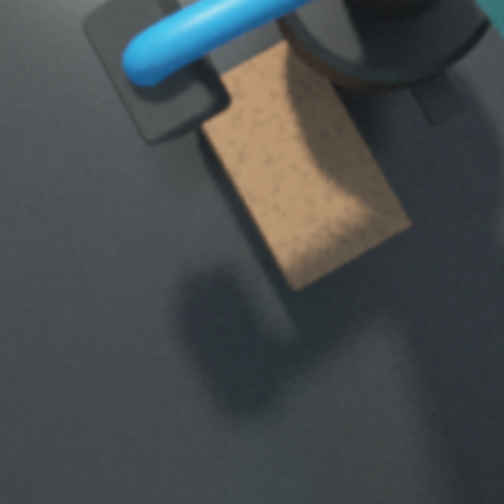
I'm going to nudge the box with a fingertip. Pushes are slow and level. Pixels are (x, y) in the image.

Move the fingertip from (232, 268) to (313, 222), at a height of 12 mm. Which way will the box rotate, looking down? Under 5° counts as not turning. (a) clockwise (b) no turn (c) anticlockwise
c
